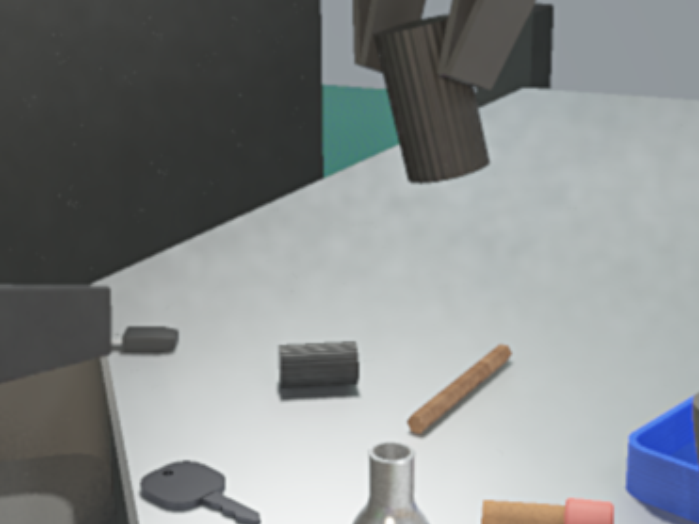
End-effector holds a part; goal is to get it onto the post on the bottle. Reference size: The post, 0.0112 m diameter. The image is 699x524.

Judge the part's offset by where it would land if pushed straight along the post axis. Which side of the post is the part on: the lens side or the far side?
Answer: the lens side
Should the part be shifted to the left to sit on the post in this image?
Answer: Yes
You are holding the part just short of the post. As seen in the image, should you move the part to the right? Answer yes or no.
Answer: No
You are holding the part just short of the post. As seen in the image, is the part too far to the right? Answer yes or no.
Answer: Yes
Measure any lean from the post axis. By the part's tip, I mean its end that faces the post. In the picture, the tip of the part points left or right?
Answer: right
